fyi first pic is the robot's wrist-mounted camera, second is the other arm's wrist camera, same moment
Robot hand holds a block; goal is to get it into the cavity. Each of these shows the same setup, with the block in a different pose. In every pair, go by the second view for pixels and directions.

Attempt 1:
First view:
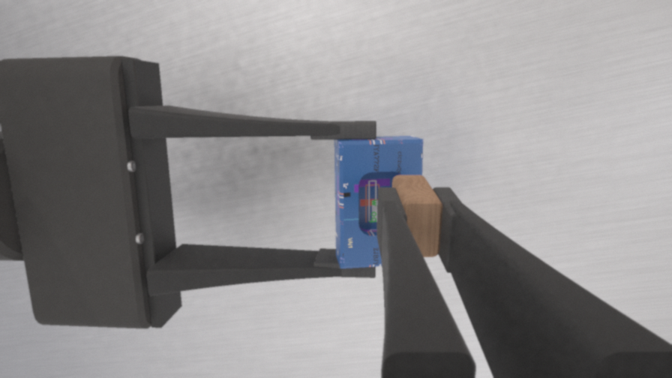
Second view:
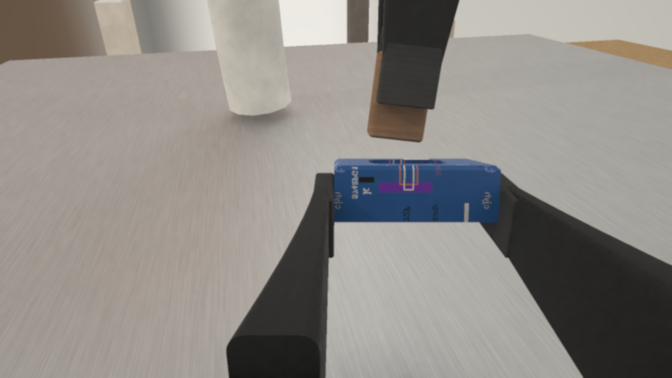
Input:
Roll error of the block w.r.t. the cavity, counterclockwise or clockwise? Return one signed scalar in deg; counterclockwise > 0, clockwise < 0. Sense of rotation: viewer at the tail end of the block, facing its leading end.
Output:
0
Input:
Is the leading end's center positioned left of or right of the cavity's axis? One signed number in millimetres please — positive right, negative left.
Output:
-5
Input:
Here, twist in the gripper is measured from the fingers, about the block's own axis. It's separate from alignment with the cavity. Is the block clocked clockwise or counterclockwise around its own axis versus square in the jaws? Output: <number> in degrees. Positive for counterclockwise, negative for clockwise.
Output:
0
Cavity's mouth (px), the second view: [406, 161]
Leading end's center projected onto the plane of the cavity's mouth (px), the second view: [393, 159]

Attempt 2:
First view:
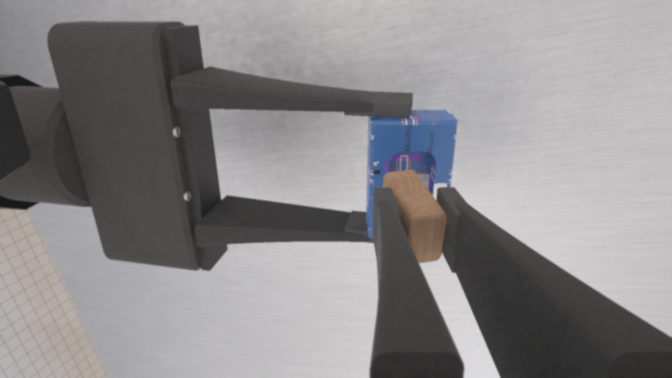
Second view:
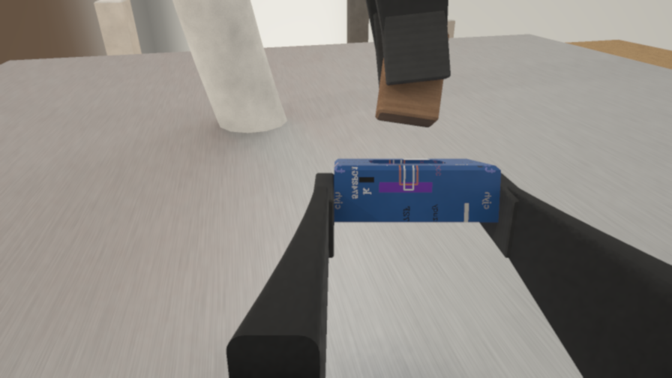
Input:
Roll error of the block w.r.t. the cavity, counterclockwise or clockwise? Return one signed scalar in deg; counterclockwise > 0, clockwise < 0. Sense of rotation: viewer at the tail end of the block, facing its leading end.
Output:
0
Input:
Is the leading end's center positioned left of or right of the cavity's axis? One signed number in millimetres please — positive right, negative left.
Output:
-1
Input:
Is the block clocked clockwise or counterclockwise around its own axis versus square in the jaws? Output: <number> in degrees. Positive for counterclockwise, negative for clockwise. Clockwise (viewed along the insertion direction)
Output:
-1
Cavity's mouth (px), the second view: [406, 161]
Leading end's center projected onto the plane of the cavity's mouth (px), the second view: [404, 163]

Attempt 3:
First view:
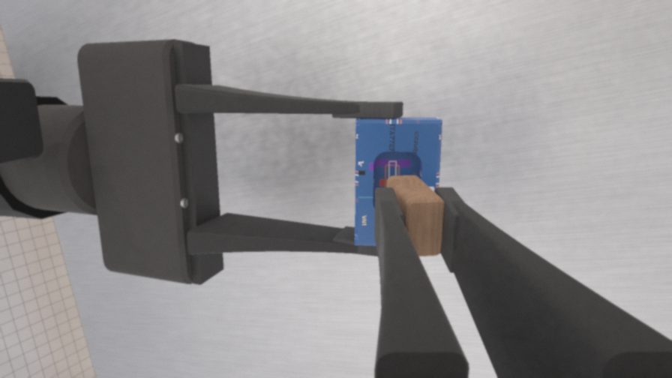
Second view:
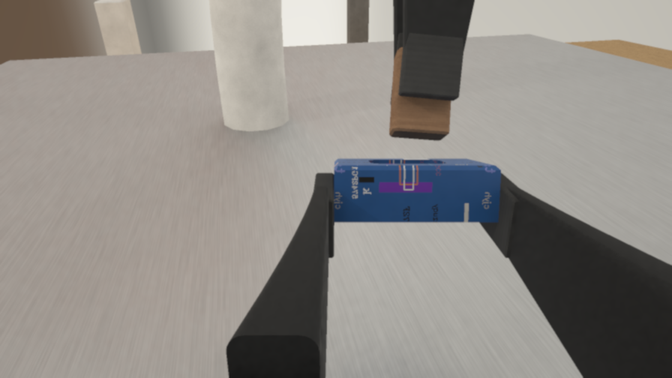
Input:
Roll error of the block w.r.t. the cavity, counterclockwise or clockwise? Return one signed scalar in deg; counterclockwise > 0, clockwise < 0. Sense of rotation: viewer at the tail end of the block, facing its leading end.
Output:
0
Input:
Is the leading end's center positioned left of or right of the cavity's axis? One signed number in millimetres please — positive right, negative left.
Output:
4
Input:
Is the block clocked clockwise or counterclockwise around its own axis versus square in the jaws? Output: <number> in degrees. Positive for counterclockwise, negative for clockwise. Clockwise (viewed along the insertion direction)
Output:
0
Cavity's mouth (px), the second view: [406, 161]
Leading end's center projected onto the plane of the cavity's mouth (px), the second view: [417, 161]

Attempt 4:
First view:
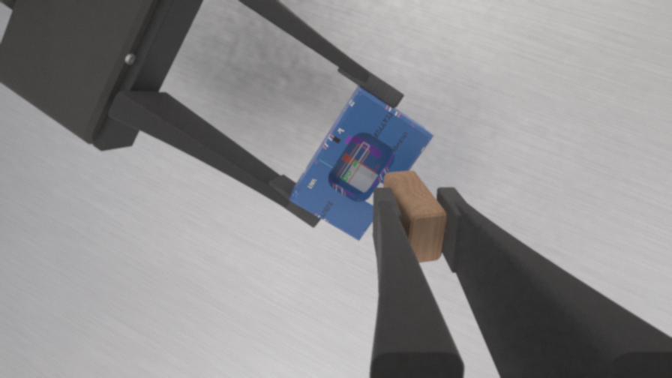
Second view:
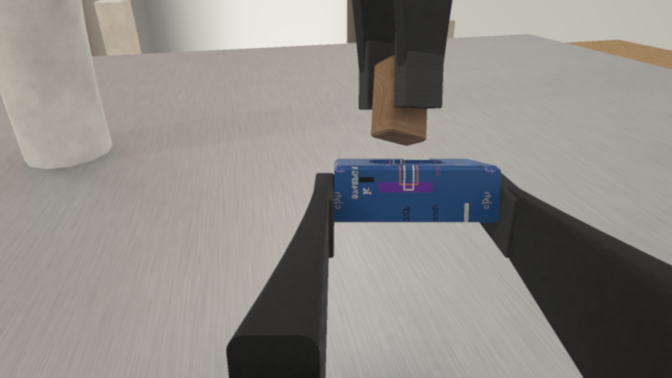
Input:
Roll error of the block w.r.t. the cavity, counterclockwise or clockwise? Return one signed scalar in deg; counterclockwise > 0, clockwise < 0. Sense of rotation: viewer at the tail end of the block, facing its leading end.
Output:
33
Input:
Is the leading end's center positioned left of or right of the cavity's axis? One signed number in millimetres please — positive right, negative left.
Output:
-3
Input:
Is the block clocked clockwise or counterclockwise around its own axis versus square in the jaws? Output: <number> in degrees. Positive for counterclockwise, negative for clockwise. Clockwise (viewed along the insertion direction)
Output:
-1
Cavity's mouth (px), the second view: [406, 161]
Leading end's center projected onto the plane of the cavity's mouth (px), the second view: [398, 158]

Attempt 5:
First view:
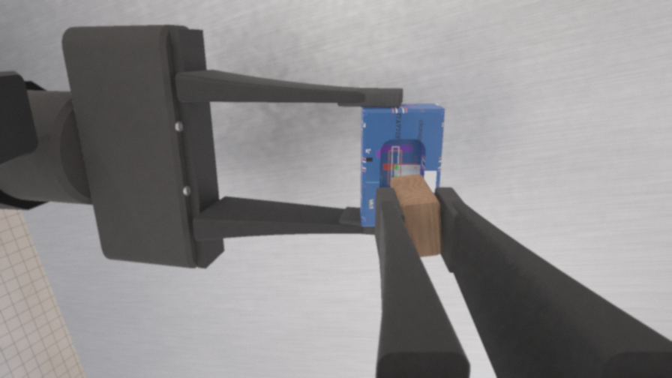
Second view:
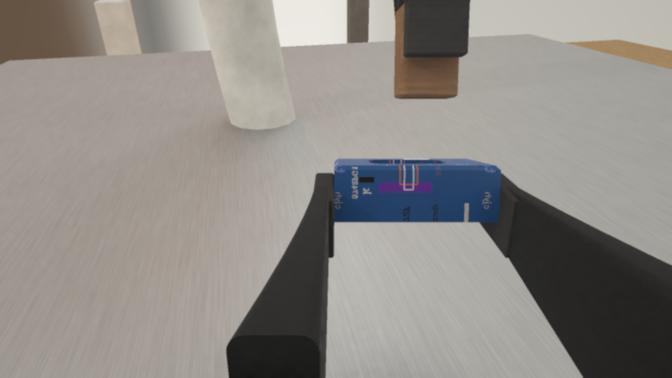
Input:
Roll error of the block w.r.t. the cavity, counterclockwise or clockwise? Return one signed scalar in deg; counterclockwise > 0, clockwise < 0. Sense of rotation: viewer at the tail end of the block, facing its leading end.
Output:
7
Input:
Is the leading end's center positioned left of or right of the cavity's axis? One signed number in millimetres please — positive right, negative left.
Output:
6
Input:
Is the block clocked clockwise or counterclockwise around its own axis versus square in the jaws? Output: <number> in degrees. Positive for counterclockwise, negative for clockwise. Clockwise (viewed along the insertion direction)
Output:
7
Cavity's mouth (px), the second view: [406, 161]
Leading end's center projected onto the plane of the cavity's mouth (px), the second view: [423, 161]

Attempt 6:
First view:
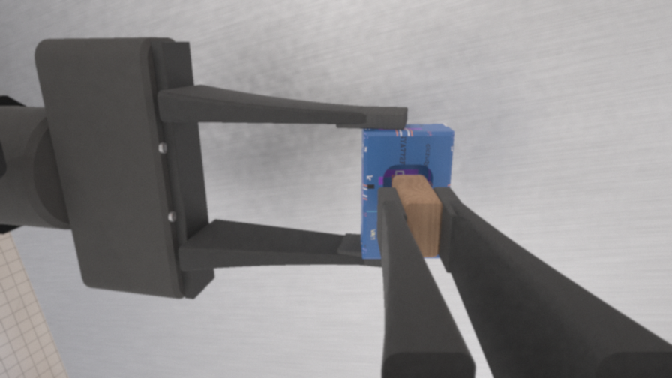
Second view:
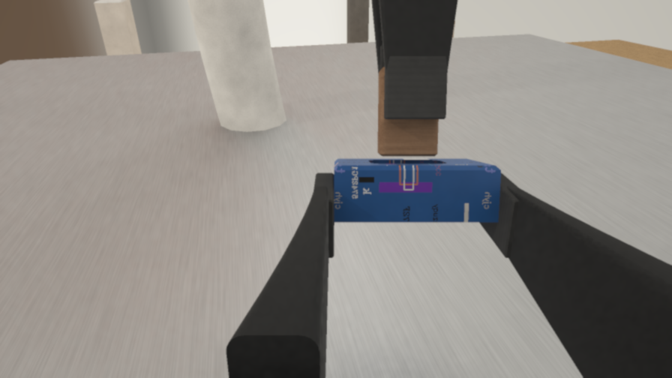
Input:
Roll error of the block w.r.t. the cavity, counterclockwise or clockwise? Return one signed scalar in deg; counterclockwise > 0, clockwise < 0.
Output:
0
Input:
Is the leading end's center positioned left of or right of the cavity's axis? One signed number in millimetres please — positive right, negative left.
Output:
0
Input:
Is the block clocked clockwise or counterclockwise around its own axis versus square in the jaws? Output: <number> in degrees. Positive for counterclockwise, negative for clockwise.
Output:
0
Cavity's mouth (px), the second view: [406, 161]
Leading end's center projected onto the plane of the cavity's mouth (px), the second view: [406, 161]
